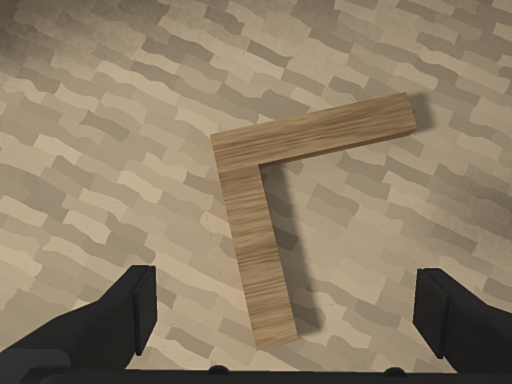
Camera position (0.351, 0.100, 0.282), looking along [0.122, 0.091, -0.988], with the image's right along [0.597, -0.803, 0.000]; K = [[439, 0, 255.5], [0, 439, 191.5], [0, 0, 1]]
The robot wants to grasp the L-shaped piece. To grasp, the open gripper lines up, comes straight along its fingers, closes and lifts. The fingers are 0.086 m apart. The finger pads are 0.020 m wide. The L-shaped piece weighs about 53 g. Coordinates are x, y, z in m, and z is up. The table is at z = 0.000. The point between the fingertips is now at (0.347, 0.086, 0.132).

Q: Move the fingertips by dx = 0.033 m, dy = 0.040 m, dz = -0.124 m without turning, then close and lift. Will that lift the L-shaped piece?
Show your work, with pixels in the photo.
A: Open fingertips: (183, 196) and (319, 198)
Their height above the table: 0.008 m
Way in: clear.
The fingers overlap it by 0.010 m from their tips.
Width at the pads: 0.030 m
Once gripped, the pads press on it head-on.
Weight: about 53 g
Center of mass: (287, 188)
The pads can hold that.
Answer: Yes

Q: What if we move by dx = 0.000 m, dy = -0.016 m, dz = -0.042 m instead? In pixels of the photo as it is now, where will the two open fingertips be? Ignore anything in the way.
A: (209, 309) and (411, 311)

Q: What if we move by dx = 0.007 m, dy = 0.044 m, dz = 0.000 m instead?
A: (70, 197) and (319, 199)
